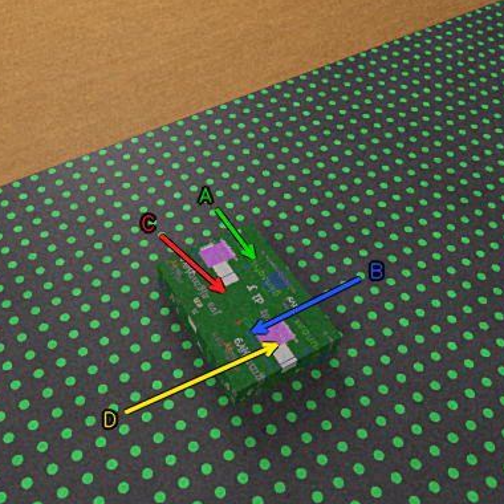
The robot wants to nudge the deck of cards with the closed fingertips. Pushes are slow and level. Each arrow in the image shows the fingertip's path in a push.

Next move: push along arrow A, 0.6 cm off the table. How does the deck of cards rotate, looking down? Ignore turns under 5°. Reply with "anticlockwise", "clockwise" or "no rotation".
clockwise
